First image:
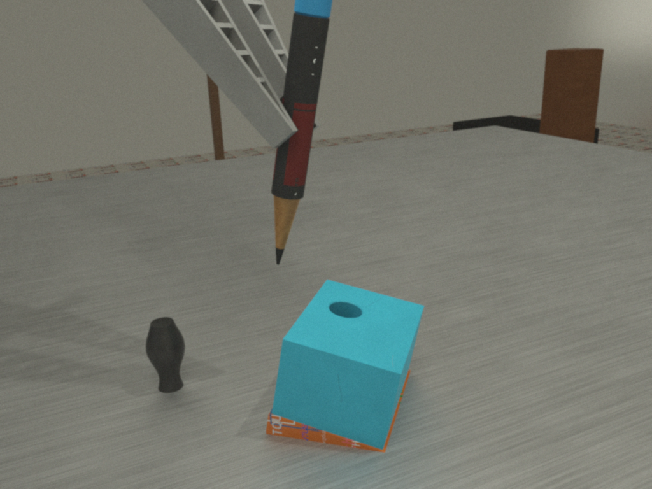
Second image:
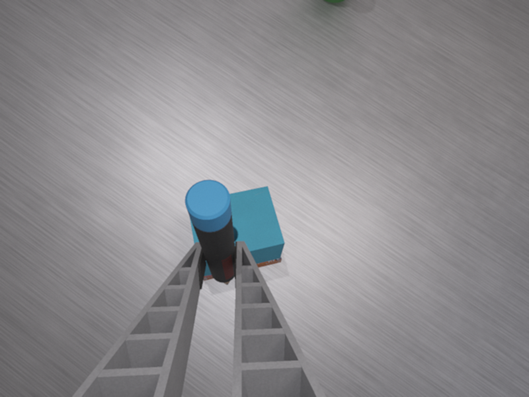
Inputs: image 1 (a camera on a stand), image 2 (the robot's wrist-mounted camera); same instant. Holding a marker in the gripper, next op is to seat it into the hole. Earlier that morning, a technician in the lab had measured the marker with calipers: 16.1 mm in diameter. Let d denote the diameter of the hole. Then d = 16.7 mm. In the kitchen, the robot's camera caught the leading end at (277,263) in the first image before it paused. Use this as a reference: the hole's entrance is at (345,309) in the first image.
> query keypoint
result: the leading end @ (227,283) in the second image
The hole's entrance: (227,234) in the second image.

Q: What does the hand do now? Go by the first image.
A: Shift the marker 38 mm to the right and 17 mm nearer to the camera. Then slide it straight in.
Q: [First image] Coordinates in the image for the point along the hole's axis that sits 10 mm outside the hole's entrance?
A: (349,291)
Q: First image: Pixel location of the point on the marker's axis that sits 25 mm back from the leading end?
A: (284,218)
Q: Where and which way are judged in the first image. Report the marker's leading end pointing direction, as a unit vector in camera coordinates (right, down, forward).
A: [-0.15, 0.91, 0.39]
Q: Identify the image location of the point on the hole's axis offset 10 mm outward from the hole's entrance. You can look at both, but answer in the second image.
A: (226,229)
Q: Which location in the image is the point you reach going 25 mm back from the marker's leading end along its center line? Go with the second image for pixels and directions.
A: (225,275)
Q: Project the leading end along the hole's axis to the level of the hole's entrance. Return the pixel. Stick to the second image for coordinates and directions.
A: (227,286)
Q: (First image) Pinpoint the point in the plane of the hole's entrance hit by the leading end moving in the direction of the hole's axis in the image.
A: (275,281)
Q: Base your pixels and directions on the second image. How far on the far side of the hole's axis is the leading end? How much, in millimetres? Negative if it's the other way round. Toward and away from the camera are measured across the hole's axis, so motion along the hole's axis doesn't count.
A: -41
